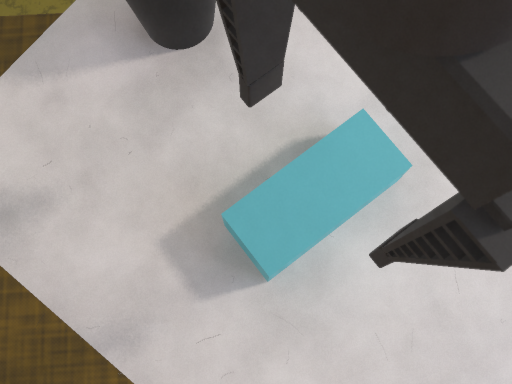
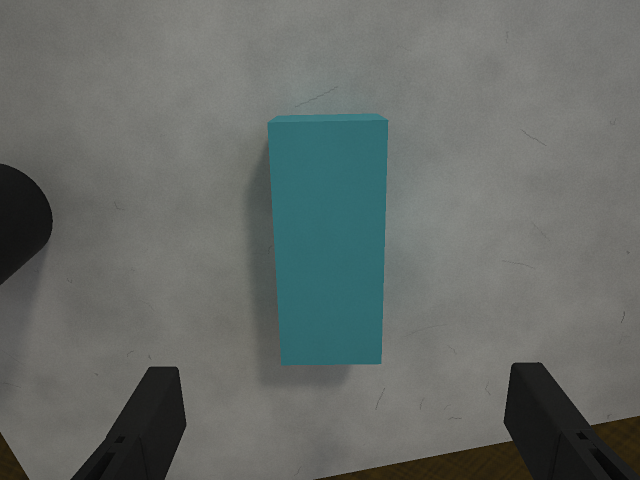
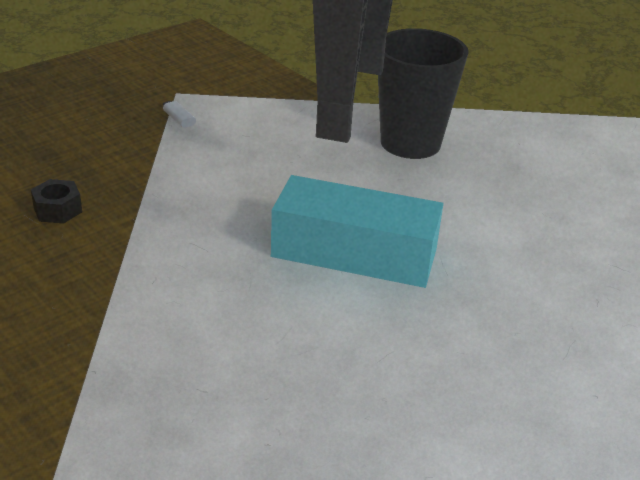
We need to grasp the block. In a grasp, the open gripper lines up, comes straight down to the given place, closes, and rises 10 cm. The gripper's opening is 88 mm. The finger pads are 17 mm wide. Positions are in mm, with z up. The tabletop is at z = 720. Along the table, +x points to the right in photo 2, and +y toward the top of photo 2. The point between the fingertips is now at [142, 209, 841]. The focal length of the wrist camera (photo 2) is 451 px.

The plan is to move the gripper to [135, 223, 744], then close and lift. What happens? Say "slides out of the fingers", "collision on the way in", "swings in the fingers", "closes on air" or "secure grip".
secure grip

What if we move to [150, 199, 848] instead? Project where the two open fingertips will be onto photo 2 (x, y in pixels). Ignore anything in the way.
[208, 444] and [539, 442]

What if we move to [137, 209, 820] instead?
[185, 352] and [462, 349]

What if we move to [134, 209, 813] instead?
[184, 340] and [449, 337]

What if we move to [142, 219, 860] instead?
[153, 414] and [542, 410]
